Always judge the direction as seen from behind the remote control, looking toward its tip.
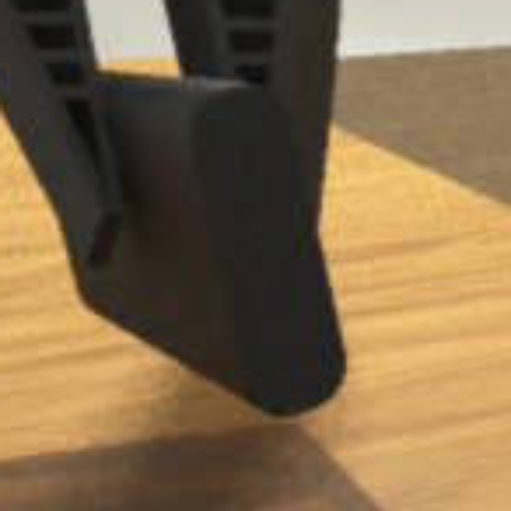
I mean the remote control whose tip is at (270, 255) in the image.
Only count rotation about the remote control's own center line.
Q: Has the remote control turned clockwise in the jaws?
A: yes
